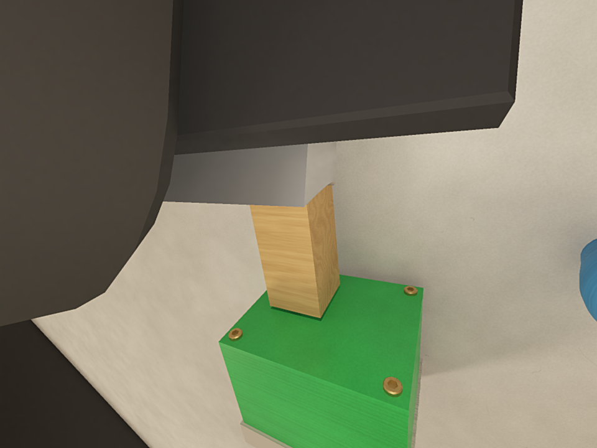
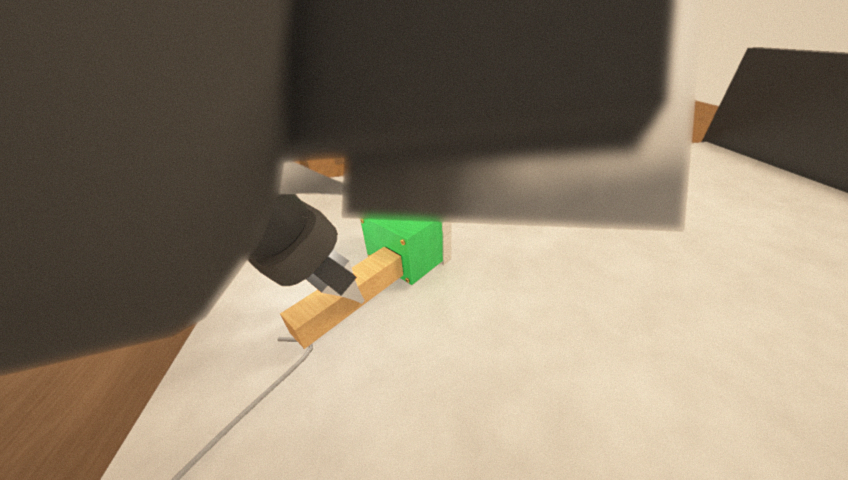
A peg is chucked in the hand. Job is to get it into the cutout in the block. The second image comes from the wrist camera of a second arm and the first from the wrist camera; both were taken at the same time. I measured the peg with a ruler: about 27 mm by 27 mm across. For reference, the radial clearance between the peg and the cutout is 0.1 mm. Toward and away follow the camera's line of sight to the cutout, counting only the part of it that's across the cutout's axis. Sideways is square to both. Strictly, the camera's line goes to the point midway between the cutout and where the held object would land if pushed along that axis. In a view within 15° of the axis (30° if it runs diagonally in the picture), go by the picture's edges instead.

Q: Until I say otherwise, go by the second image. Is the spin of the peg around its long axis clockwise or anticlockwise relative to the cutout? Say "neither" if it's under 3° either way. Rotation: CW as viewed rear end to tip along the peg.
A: neither
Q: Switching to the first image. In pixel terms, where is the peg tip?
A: [306, 294]
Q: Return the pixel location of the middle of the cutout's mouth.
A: [306, 297]
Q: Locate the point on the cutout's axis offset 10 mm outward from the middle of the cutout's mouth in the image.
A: [304, 280]
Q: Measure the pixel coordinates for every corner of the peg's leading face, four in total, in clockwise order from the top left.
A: [295, 275], [340, 283], [320, 318], [270, 305]
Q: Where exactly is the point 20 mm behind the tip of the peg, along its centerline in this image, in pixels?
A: [301, 260]
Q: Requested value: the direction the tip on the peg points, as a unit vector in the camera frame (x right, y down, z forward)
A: [0.13, 0.92, 0.37]
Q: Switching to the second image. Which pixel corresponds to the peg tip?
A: [393, 261]
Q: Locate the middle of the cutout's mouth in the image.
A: [394, 260]
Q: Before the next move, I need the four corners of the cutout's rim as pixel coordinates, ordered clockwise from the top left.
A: [385, 246], [402, 255], [404, 274], [388, 264]
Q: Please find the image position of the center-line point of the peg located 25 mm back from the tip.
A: [376, 272]
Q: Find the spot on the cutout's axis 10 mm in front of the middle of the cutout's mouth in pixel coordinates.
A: [388, 264]
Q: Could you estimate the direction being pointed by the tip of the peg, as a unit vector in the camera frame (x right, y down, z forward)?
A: [0.67, -0.46, 0.58]
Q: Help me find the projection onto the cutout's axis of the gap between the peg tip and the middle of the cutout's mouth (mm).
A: 2
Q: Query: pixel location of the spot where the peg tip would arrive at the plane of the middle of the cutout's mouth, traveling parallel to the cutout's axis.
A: [394, 260]
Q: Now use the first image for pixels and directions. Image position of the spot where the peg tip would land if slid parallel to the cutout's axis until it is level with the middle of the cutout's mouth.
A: [306, 297]
